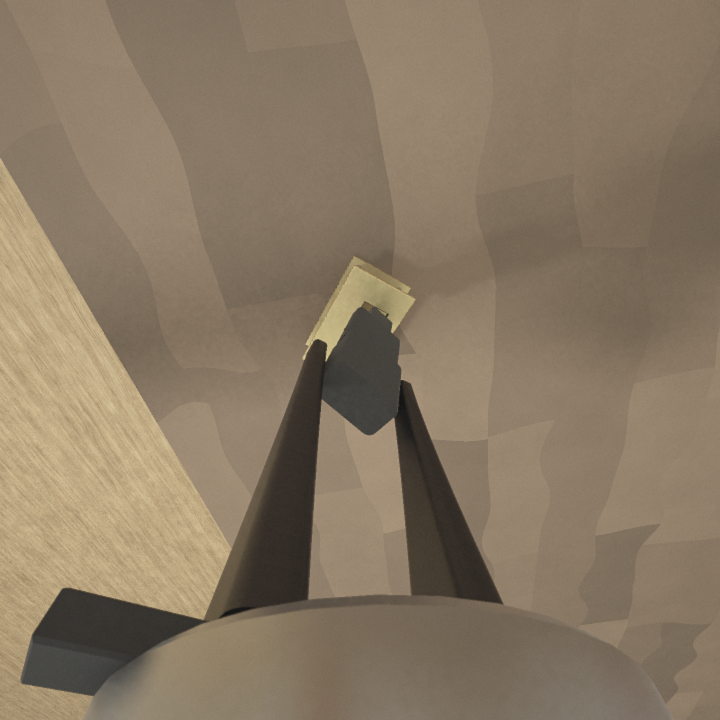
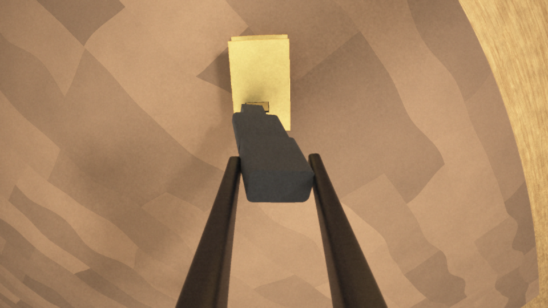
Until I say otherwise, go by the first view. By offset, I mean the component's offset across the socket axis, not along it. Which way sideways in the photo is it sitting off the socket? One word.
right

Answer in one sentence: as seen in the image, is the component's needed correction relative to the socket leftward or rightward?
Its needed correction is leftward.

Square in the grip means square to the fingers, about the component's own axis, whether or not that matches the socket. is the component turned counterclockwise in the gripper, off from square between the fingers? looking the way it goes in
no

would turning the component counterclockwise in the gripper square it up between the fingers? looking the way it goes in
yes

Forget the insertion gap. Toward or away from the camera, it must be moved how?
Toward the camera

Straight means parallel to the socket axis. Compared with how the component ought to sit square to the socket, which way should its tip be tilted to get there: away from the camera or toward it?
Toward it

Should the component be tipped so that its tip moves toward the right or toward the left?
Its tip should move toward the left.

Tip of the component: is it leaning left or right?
Right.

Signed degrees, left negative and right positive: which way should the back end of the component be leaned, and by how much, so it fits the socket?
+8°

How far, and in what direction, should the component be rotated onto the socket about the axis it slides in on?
12 degrees counterclockwise
